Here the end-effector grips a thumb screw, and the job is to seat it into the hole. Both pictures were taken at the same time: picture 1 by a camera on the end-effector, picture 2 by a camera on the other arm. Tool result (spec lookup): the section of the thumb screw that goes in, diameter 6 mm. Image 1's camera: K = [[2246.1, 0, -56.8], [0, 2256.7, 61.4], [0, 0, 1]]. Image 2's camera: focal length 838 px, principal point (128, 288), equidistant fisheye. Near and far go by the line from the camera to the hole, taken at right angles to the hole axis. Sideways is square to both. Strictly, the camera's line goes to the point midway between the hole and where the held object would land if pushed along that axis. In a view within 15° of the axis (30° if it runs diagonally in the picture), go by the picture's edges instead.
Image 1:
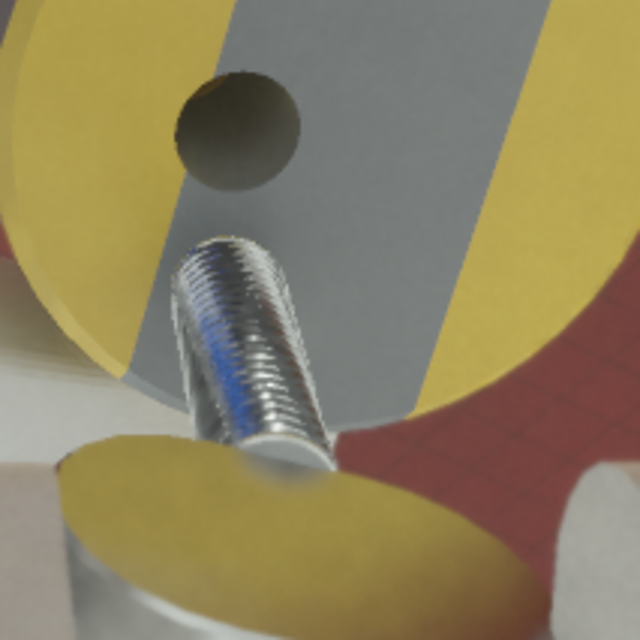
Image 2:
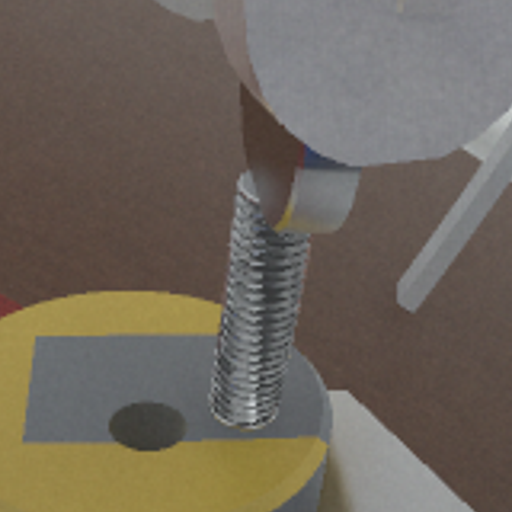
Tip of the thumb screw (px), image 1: (227, 286)
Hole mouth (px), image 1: (237, 132)
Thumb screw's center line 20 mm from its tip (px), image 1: (270, 480)
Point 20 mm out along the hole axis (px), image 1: (344, 298)
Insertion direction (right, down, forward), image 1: [-0.10, -0.32, 0.94]
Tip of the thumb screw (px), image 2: (243, 406)
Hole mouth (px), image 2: (147, 425)
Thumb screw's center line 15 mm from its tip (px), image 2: (267, 260)
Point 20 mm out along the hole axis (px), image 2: (151, 202)
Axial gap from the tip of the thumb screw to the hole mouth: 0.5 mm
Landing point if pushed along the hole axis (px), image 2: (242, 411)
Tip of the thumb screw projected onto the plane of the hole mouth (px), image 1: (224, 282)
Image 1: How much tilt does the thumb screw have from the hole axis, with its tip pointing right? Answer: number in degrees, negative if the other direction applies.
6
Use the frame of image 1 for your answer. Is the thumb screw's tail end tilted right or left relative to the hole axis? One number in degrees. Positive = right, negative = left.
-6
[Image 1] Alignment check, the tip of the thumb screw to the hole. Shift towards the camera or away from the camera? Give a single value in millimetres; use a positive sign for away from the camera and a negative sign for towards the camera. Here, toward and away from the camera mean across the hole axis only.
-7.0
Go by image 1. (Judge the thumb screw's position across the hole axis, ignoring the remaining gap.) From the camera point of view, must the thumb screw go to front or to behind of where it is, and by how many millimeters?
To front, 7.0 mm
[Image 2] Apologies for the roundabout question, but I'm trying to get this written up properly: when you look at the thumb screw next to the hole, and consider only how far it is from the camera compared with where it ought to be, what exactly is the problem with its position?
It's too far from the camera
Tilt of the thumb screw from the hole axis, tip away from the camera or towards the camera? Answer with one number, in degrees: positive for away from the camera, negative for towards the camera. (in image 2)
7
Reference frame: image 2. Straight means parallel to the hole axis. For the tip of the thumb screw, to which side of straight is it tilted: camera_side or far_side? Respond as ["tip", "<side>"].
["tip", "far_side"]
